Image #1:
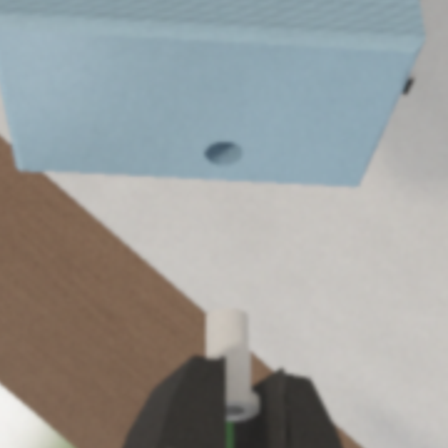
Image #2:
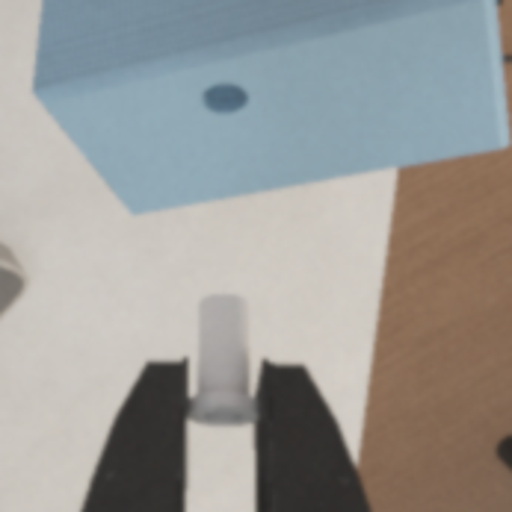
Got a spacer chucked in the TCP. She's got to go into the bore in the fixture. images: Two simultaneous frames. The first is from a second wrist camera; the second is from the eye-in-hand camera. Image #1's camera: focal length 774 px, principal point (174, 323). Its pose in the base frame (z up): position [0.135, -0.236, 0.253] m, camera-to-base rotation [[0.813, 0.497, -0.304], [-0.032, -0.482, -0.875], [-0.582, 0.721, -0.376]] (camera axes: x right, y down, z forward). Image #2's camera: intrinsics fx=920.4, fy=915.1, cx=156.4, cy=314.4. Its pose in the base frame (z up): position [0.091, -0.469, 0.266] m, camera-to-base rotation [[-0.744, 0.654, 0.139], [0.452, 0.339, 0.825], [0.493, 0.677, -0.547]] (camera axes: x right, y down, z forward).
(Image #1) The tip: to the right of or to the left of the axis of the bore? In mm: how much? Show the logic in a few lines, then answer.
Tip at (227, 317), bore at (223, 153)
Gap along the axis ≈ 36.4 mm
Pushed straight in, it lands at (226, 150)
Its miss has a component of 3.0 px to the right
Scale that way ≈ 5.11 px/mm
Offset = 3.0 / 5.11 = 0.6 mm
=> Right, 0.6 mm
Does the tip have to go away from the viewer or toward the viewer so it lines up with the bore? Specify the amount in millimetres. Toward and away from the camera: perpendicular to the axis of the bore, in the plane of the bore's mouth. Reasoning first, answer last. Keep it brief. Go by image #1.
Image #1: tip at (227, 317), bore at (223, 153)
Image #2: tip at (223, 304), bore at (224, 98)
Let g be the gap along the axis, d the offset away from image #1's camera, and s the offset to the right in image #1
s ≈ 0.6 mm
In image #1 it looks 28.0 mm out along the axis: 0.79 g + 0.62 d = 28.0
In image #2 it looks 29.4 mm out along the axis: 0.79 g - 0.56 d + 0.26 s = 29.4
Solving: g = 36.3 mm, d = -1.1 mm
=> Away, 1.1 mm
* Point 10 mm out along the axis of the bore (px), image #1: (223, 195)
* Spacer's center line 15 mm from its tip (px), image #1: (228, 398)
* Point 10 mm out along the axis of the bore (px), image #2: (224, 149)
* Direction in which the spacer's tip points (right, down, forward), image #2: [0.04, -0.91, 0.41]
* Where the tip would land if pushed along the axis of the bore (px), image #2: (224, 103)
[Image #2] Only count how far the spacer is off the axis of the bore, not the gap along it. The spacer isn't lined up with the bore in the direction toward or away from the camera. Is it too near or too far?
Too far
